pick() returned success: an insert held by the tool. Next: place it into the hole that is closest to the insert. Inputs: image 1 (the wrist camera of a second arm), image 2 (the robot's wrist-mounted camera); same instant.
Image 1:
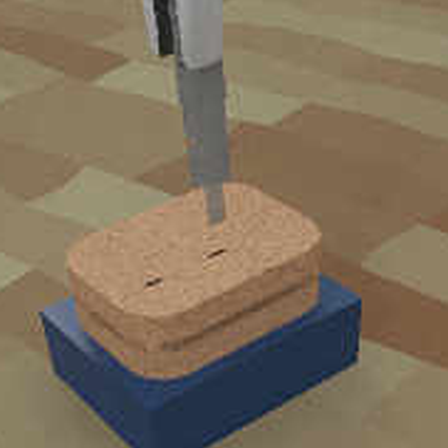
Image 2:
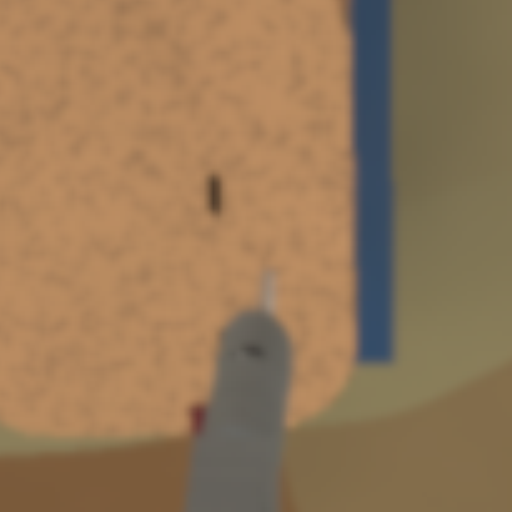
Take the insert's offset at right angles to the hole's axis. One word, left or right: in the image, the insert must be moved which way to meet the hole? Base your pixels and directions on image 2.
left
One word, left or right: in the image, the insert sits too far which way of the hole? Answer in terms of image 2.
right
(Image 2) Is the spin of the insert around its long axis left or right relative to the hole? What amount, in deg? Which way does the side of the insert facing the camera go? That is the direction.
Can't tell exactly from this view: probably between 10° left and 19° right. I'd look again from closer, or from another side.
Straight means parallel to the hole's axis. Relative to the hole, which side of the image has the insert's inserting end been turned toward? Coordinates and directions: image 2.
Right
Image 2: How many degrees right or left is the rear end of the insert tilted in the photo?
5° left.
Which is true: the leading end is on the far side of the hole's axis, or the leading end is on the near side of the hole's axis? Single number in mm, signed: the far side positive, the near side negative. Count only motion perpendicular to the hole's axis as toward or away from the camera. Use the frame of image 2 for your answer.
2.9
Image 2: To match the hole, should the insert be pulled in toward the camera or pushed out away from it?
Pulled in
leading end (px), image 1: x=216, y=223
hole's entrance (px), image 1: x=217, y=253
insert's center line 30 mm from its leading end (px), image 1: x=201, y=90
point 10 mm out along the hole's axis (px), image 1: x=214, y=216
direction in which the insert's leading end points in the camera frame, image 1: [0.12, 0.75, 0.65]
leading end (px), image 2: x=268, y=287
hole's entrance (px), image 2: x=214, y=194
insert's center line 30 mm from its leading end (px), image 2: x=234, y=490
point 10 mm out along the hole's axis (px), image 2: x=210, y=248
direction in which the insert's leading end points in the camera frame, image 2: [0.02, -0.54, 0.84]
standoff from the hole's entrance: 11.9 mm
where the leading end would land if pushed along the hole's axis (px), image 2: x=269, y=221
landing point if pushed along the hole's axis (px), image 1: x=219, y=267
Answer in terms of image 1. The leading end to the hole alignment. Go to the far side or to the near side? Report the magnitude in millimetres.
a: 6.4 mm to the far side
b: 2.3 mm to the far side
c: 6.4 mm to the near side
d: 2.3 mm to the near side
a
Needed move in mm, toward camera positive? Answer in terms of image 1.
-6.4 mm
